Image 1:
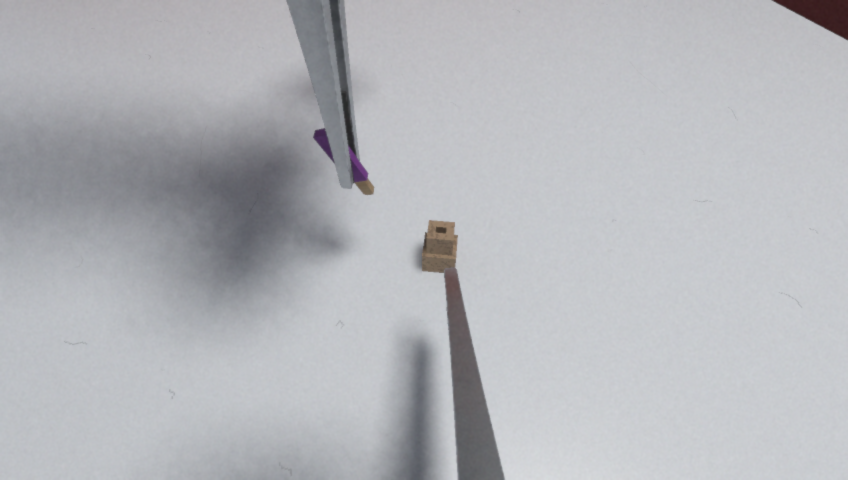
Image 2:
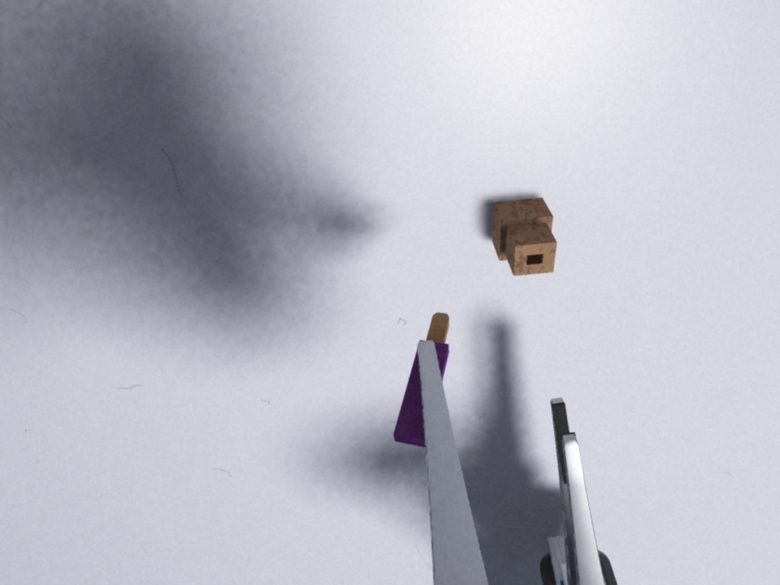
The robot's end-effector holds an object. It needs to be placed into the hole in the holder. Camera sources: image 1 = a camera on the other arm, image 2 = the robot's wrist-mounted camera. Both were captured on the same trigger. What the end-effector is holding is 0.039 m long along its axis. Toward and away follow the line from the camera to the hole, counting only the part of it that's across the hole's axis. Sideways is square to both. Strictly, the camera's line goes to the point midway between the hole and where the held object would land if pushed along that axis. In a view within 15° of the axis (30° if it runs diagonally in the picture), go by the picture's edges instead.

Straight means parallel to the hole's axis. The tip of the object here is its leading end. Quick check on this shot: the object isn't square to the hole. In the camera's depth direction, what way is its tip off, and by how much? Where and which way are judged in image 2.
Toward the camera, 5.4°
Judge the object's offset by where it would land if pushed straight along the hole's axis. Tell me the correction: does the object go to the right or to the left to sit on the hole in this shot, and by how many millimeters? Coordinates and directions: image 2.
To the right, 30.1 millimeters
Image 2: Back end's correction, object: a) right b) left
a
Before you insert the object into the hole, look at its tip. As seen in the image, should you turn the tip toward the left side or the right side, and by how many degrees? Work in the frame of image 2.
The left side, 20.4 degrees
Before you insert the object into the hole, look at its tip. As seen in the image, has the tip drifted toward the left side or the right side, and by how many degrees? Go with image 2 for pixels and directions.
The right side, 20.4 degrees
